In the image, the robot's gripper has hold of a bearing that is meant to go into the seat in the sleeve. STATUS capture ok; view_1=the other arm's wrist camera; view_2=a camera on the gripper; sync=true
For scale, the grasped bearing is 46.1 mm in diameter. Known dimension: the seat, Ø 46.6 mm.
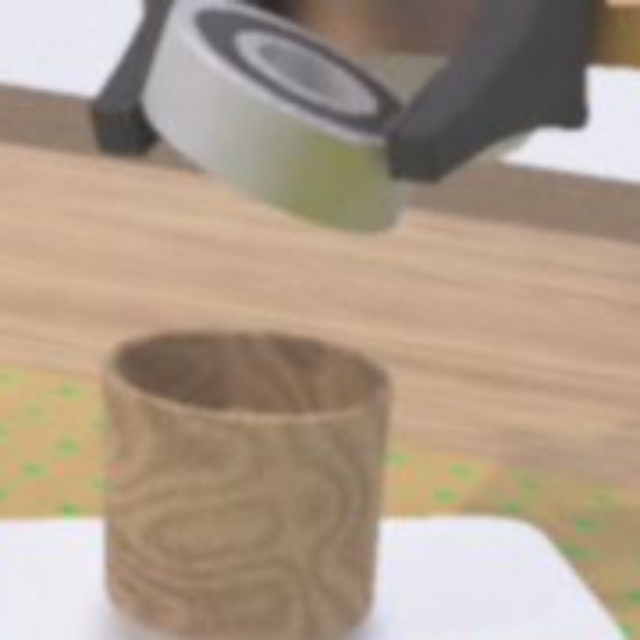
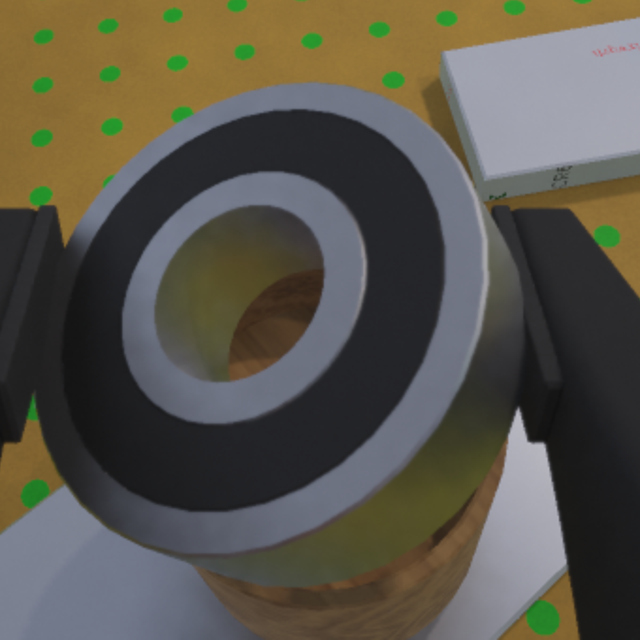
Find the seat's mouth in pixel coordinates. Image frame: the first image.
(249, 370)

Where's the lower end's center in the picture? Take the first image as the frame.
(275, 156)

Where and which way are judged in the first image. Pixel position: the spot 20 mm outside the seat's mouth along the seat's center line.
(253, 252)

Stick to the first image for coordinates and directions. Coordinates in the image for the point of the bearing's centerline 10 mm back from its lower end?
(297, 99)

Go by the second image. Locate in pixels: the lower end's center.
(302, 346)

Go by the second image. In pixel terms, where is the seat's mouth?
(318, 408)

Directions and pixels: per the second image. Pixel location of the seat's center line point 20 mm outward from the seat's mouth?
(309, 347)

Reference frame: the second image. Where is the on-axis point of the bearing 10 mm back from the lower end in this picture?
(259, 308)

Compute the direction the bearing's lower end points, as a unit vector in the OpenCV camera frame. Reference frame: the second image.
[0.44, 0.48, 0.76]

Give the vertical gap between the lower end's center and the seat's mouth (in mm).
34

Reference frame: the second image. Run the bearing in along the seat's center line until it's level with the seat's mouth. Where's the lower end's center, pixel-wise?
(321, 455)

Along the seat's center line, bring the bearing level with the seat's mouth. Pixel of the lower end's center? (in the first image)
(266, 361)

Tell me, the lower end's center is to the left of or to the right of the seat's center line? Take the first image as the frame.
Right

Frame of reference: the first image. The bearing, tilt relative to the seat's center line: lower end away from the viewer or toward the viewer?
Away

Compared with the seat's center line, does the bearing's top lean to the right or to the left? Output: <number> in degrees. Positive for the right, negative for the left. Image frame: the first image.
18.9

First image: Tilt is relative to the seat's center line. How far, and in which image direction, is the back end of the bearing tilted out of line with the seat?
18.9° to the right

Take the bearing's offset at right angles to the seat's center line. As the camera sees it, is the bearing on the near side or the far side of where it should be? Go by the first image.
the far side

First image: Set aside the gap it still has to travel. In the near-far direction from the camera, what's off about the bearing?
It's too far from the camera.
